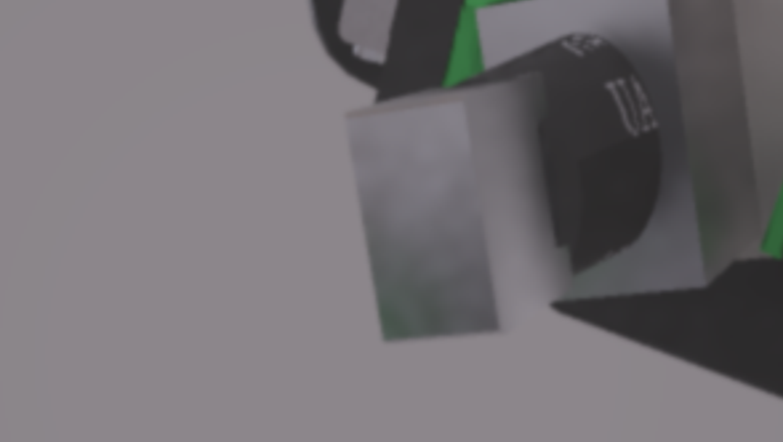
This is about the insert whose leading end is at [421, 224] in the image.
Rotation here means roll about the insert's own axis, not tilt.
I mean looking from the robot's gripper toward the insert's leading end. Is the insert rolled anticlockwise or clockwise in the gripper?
Clockwise

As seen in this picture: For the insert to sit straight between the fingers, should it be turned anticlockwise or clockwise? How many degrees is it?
26.8° clockwise

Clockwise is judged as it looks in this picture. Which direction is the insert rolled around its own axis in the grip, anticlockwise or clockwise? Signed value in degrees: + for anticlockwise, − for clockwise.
26.8

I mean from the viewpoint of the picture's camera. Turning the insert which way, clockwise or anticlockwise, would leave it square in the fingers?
Clockwise
